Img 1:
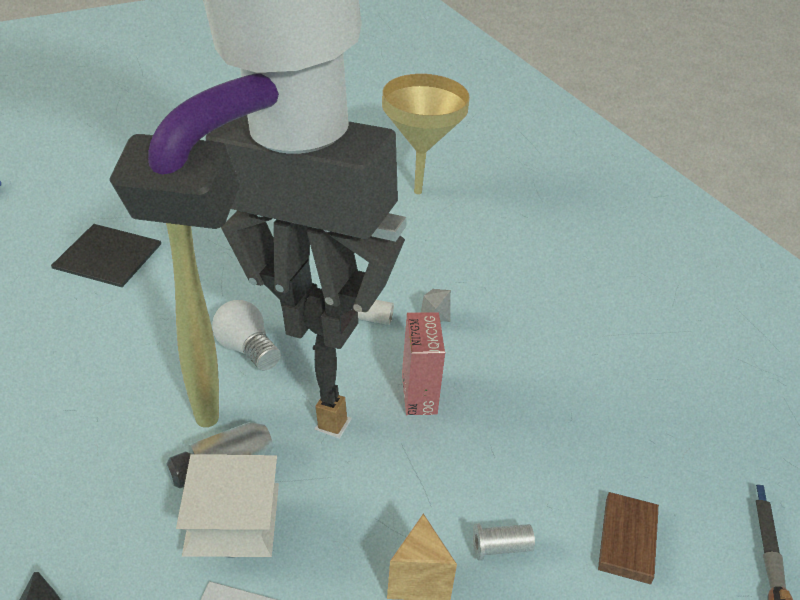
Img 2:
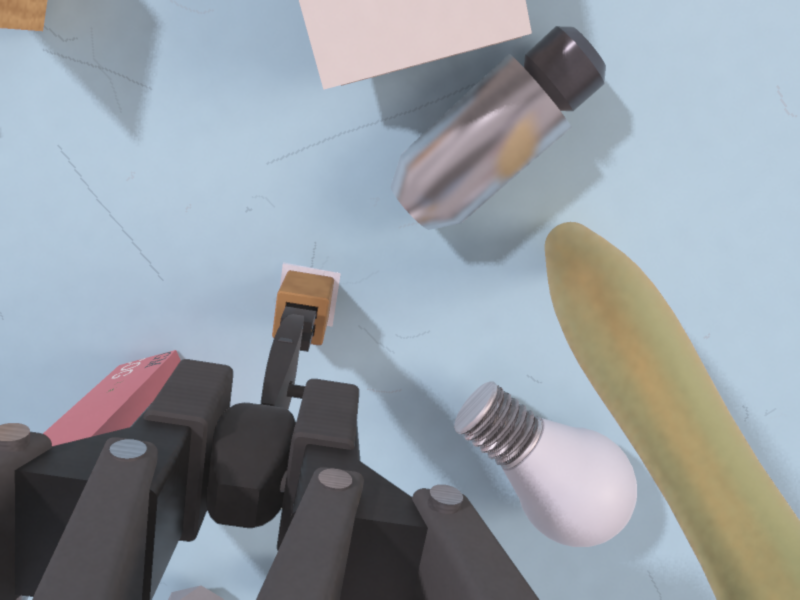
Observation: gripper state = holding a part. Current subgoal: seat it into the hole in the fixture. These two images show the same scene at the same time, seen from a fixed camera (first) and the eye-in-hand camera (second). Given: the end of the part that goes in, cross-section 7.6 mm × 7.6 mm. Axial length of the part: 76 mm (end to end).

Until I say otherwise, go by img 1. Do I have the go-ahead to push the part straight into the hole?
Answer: Yes. It's lined up and straight, so slide it straight in.
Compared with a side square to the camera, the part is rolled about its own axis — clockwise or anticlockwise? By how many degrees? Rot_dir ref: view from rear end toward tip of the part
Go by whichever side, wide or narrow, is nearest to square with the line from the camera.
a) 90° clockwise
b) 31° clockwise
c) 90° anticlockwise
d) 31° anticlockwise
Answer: b
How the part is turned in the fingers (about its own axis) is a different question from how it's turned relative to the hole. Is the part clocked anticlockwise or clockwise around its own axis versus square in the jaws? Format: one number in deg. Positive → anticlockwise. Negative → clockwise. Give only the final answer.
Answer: 0
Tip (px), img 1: (330, 398)
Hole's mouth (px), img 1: (330, 401)
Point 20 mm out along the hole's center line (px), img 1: (327, 375)
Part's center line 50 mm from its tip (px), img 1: (322, 331)
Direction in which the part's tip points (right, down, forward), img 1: [0.03, 0.78, 0.63]
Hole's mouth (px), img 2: (300, 319)
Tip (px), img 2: (298, 322)
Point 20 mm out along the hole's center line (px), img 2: (289, 350)
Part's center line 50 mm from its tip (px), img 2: (265, 421)
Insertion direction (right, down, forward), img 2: [-0.01, -0.33, 0.94]
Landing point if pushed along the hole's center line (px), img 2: (300, 319)
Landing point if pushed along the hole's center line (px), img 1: (330, 401)
